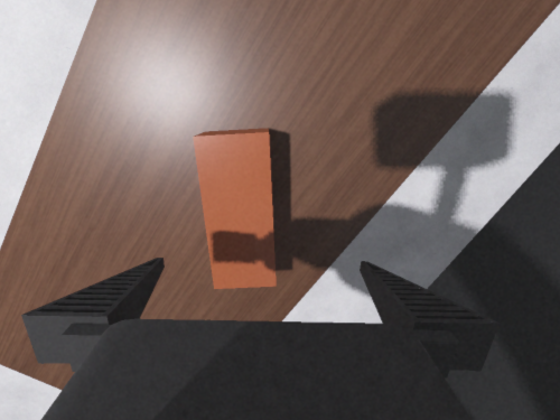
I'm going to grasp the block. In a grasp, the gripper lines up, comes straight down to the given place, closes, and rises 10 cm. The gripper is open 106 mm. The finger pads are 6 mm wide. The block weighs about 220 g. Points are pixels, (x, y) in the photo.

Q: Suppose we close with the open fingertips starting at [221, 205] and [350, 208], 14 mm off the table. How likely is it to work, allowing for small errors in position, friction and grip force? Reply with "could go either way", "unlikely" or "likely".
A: unlikely
